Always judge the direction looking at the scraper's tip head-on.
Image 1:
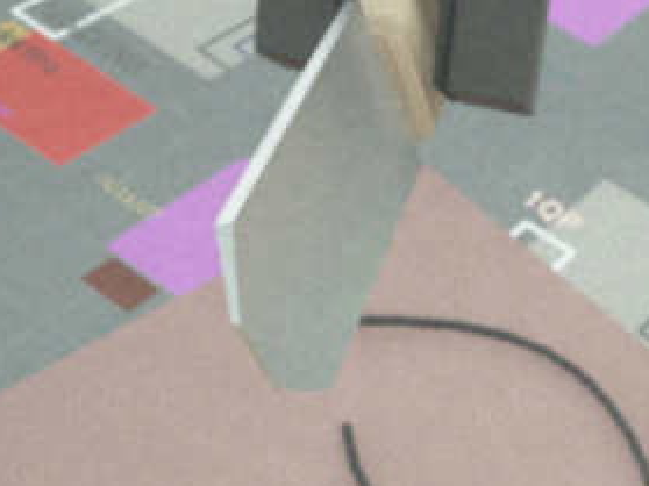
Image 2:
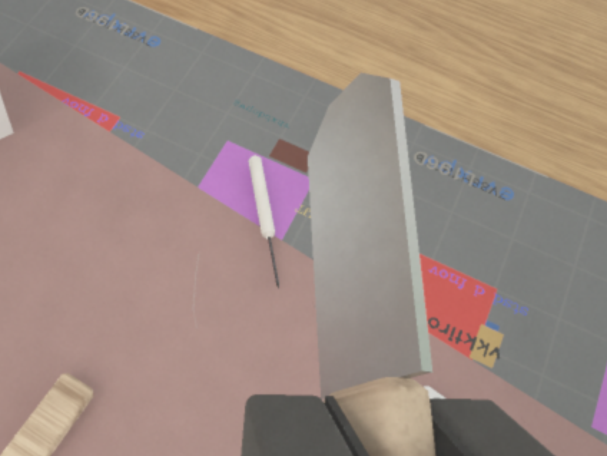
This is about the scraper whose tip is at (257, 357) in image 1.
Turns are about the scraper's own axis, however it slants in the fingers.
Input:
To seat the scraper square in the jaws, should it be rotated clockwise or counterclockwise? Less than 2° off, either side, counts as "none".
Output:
clockwise
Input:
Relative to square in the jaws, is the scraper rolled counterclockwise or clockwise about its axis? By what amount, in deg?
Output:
19° counterclockwise
